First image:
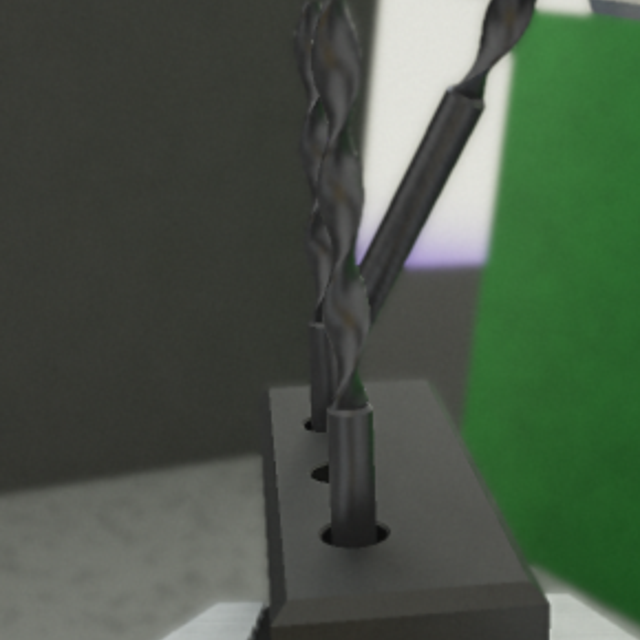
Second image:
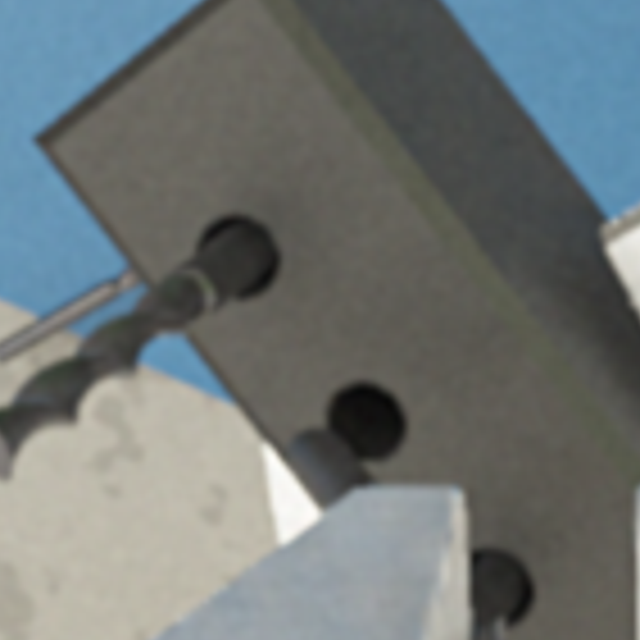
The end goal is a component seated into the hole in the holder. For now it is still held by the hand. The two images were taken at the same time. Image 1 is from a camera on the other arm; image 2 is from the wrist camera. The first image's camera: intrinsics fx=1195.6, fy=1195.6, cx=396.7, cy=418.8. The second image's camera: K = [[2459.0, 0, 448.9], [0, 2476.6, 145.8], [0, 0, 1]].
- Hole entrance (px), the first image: (340, 471)
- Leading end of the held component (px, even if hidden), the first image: (346, 334)
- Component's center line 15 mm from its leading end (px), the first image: (424, 179)
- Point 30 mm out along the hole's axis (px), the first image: (325, 103)
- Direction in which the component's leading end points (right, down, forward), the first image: [-0.42, 0.75, 0.52]
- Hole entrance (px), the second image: (365, 423)
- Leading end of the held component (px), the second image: (312, 454)
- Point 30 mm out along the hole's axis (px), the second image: (210, 608)
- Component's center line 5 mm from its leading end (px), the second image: (335, 481)
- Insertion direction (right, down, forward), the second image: [0.22, -0.19, 0.96]
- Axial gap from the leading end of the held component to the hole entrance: 11.4 mm
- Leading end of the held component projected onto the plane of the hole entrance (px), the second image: (363, 395)
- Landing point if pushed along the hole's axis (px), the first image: (351, 464)
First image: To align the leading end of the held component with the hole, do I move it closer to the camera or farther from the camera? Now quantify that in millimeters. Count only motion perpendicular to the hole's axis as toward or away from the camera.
1.5 mm closer
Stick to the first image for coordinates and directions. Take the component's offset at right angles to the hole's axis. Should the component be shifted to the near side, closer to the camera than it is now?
Yes
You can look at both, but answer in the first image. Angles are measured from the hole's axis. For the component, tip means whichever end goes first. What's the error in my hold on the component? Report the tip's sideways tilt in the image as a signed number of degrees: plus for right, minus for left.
-25°
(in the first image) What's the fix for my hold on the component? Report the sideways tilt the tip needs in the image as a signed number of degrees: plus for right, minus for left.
25°
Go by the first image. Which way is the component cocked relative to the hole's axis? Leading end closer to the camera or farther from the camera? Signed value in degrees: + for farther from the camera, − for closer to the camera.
17
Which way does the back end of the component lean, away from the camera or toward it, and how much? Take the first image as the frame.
Toward the camera, 17 degrees.
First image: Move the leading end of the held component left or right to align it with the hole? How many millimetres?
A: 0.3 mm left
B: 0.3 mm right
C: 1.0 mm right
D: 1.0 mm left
D
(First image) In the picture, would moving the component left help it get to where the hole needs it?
Yes
